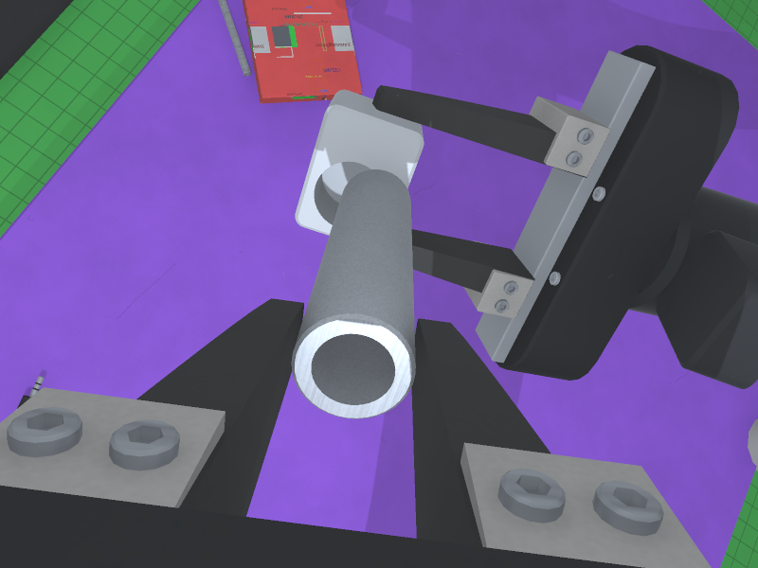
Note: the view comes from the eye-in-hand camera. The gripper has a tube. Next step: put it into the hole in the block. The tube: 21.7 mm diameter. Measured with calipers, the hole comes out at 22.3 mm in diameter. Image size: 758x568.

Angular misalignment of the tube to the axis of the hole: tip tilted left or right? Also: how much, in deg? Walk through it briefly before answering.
Tip at (375, 203)
50 mm back along its center line: (366, 269)
If it were straight, that would be at (368, 272)
The difference has a component of 1.7 px left
At about 4.23 px/mm, that's 1.7 / 4.23 = 0.4 mm
Its rear end leans asin(0.4 / 50) = 0° that way
So: 0 degrees

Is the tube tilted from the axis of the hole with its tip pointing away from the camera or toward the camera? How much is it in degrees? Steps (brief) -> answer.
If it were straight, the tube would be seen about 19° from end-on
It's seen about 18° from end-on
Its rear end leans 19 - 18 = 1° toward the camera, so its tip points away from the camera
So: Away, 1 degree

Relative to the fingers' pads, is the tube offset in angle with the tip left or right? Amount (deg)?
0 degrees

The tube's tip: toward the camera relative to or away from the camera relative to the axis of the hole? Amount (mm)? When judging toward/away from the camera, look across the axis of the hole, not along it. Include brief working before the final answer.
Tip at (375, 203), hole at (349, 196)
Gap along the axis ≈ 2.1 mm
Pushed straight in, it lands at (376, 201)
Its miss has a component of 0.1 px away from the camera
Scale that way ≈ 3.06 px/mm
Offset = 0.1 / 3.06 = 0.0 mm
So: 0.0 mm

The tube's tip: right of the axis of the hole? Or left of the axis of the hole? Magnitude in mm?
Right, 8.4 mm

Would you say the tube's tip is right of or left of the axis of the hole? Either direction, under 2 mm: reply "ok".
Right
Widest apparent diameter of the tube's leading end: 70 px
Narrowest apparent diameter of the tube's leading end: 66 px
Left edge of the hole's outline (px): (314, 190)
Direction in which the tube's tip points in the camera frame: [0.04, -0.43, 0.90]
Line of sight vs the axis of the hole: 19 degrees
